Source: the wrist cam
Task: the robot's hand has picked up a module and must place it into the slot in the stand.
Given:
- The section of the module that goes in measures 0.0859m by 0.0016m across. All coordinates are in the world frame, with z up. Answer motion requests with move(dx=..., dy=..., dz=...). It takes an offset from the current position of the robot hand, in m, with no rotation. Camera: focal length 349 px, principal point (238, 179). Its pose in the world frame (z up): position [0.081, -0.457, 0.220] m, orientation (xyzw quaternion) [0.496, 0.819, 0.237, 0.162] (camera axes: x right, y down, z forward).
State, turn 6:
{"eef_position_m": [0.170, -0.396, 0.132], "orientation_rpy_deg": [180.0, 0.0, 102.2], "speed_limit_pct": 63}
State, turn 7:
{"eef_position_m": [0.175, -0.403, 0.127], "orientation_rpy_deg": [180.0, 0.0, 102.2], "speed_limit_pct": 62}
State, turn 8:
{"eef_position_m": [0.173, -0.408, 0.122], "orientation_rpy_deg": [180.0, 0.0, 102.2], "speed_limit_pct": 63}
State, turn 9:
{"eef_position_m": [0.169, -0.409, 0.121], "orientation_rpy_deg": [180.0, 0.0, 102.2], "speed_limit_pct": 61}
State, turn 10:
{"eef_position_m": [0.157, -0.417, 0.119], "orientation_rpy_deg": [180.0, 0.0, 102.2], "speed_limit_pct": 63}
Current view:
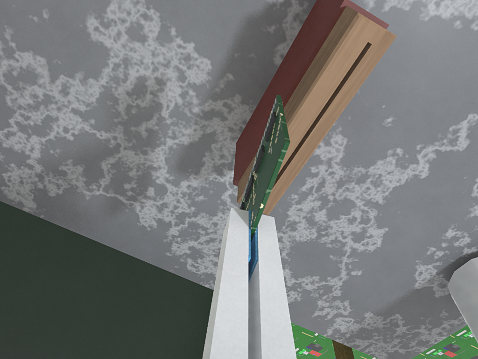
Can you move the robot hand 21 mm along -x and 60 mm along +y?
move(dx=-0.021, dy=0.060, dz=0.000)
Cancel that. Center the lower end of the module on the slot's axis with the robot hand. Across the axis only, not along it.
move(dx=-0.029, dy=0.017, dz=0.000)
